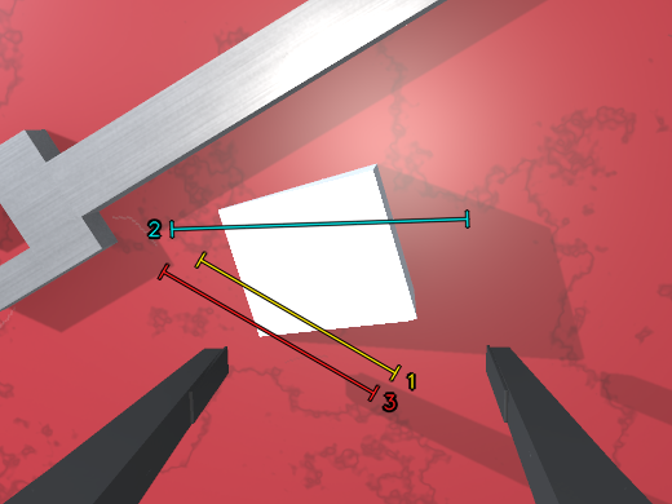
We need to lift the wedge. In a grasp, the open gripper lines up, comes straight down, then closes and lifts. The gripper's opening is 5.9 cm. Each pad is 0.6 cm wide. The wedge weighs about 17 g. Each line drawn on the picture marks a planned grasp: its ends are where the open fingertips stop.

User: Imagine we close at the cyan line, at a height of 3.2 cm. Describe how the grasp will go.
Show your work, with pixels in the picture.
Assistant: Open fingertips: [171, 229] and [467, 219]
Way in: clear.
Between the pads: nothing. They close 0.8 cm short of it.
Answer: The fingers miss it, and close on air.
